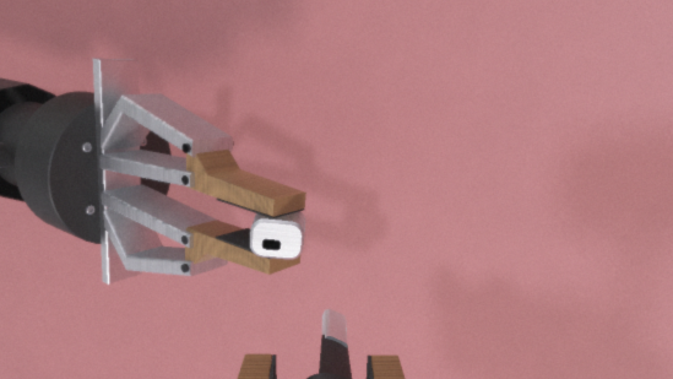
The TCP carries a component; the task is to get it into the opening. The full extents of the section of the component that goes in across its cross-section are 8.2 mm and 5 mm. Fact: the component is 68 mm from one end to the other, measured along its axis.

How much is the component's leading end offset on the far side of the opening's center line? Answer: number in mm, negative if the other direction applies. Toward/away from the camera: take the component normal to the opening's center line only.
1.3

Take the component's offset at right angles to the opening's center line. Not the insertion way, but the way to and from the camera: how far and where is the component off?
1.3 mm too far from the camera

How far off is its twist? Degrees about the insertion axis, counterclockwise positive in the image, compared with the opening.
-22

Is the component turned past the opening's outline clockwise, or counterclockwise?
clockwise

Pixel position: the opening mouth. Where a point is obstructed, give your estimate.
[271, 244]

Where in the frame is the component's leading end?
[333, 317]

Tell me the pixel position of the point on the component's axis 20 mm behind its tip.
[334, 344]

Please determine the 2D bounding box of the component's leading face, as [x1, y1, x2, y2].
[322, 308, 345, 325]

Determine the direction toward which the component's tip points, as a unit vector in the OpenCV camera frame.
[-0.01, -0.39, 0.92]

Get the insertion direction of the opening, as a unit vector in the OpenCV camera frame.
[-0.01, -0.39, 0.92]

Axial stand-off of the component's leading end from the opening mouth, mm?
65.0 mm

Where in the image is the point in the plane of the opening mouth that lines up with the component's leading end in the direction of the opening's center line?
[331, 253]

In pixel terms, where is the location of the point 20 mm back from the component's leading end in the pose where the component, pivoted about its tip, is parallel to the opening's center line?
[334, 344]
